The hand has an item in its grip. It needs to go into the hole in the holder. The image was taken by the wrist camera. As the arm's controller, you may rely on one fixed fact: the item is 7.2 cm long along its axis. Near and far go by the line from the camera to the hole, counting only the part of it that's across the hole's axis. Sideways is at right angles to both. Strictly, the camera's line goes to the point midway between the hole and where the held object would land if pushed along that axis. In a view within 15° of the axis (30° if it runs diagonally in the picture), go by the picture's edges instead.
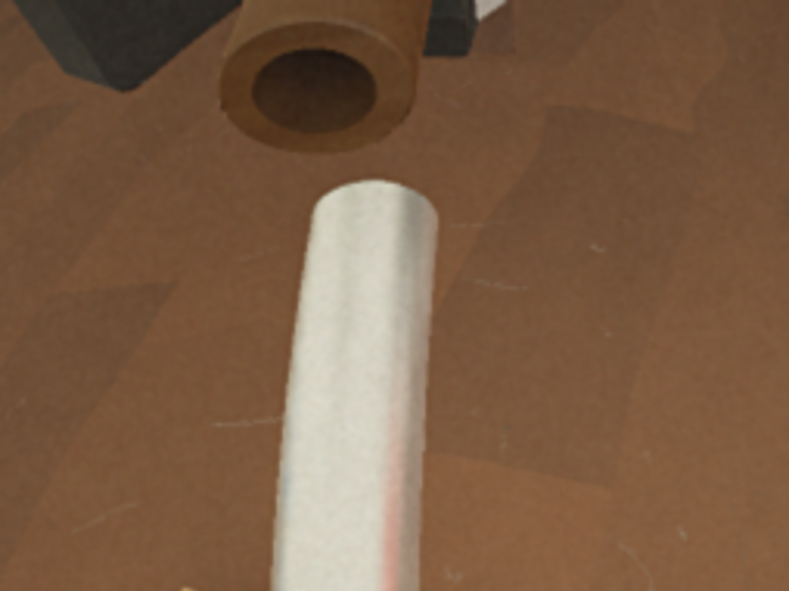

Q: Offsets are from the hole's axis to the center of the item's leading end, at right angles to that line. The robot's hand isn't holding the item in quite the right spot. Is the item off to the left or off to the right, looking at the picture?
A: It's off to the right.
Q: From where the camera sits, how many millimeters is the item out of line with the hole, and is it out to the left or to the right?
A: 8.3 mm, to the right
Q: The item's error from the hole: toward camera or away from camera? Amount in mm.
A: Away from camera, 4.3 mm.
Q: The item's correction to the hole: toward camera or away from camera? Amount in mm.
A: Toward camera, 4.3 mm.
